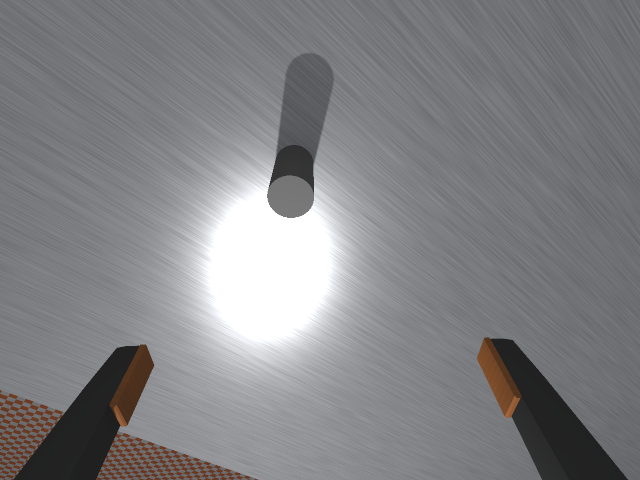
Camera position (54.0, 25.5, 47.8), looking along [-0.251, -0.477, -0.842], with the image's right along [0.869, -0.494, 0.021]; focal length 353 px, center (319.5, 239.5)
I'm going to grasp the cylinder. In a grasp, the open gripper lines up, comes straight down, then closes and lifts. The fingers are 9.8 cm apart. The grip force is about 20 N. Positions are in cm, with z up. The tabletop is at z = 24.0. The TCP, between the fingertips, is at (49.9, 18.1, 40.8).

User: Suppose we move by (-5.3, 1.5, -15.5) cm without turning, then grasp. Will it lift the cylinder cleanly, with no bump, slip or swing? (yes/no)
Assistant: no

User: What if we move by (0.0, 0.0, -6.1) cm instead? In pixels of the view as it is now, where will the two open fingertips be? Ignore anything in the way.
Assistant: (203, 242) and (424, 239)

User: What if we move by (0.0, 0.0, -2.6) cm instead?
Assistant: (178, 295) and (450, 290)

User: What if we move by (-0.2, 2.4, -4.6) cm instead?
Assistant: (146, 219) and (407, 215)

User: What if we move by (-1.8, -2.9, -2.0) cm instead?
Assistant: (189, 371) and (436, 365)

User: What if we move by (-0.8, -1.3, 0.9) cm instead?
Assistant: (149, 412) and (476, 404)
